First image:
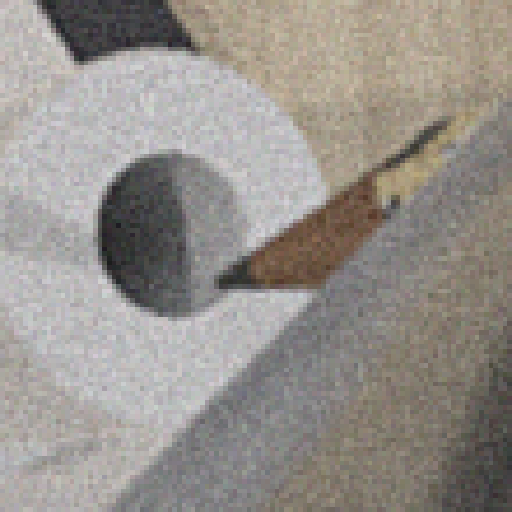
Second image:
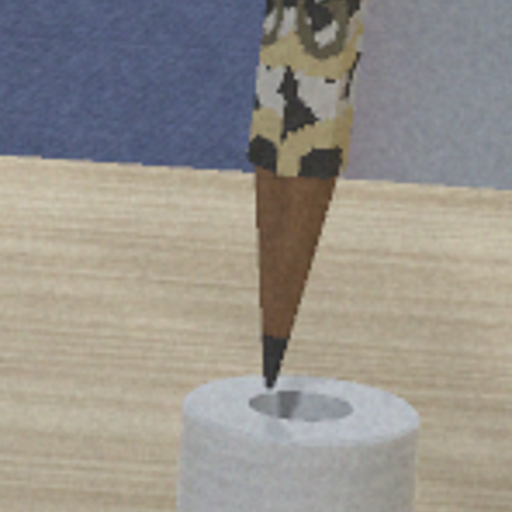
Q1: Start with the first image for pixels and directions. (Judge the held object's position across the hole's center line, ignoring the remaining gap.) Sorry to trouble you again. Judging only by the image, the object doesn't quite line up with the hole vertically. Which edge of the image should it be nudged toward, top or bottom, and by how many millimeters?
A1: Top, 3.2 mm

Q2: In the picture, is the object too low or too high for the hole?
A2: It's too low in the picture.

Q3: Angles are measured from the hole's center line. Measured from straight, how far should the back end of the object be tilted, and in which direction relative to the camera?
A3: 5.4°, toward the camera

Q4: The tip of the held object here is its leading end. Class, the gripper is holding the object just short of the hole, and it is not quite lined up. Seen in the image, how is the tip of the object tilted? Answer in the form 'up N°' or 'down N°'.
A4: down 2.6°

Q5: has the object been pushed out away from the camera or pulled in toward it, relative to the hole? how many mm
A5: pushed out away from the camera, 1.1 mm

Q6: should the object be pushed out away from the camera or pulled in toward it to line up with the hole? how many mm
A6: pulled in toward the camera, 1.1 mm

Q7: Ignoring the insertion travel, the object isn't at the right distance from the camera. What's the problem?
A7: It's too far from the camera.
